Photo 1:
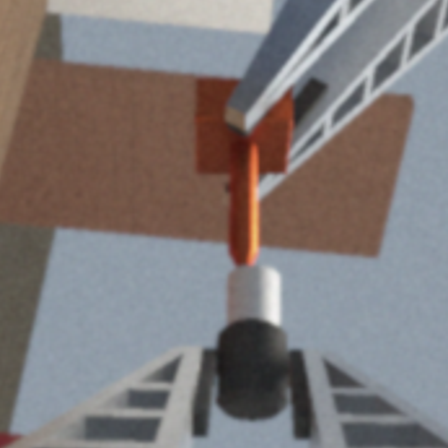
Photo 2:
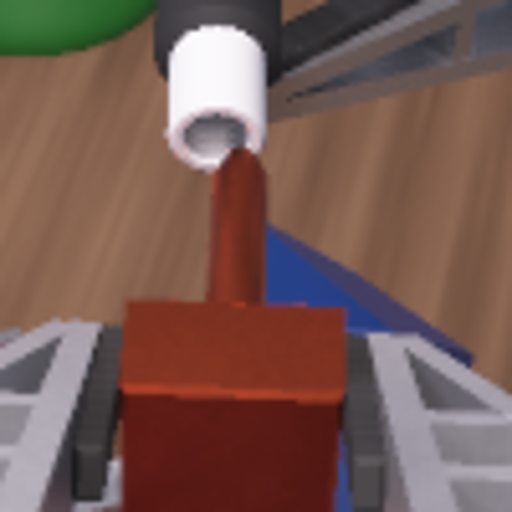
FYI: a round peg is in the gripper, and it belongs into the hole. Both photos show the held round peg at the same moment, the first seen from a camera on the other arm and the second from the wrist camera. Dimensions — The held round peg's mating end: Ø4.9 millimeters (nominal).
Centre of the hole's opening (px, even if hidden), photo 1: (252, 275)
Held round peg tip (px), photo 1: (242, 268)
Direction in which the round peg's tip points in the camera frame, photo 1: [0.00, 0.86, -0.51]
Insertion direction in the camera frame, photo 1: [-0.01, 0.87, -0.49]
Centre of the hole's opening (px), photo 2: (216, 139)
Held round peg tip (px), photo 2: (241, 155)
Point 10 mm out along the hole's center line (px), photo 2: (215, 221)
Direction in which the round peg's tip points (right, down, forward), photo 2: [0.04, -0.69, 0.72]
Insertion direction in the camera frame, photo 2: [0.02, -0.69, 0.73]
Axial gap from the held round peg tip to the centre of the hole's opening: 0.1 mm
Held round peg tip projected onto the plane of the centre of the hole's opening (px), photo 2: (241, 154)
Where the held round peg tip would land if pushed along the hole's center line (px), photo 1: (242, 269)

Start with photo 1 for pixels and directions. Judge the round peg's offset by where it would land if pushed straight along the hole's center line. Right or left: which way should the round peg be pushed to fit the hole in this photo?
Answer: It should be pushed to the right.

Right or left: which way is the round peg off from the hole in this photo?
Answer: It's off to the left.

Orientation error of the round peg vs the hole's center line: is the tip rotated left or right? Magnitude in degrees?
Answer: 1° right

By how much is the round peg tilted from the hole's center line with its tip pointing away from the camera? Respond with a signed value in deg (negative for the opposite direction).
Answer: -2

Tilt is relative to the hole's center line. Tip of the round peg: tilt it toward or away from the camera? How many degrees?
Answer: Away, 2°

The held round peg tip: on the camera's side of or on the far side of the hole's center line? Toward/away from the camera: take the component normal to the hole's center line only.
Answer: Camera's side
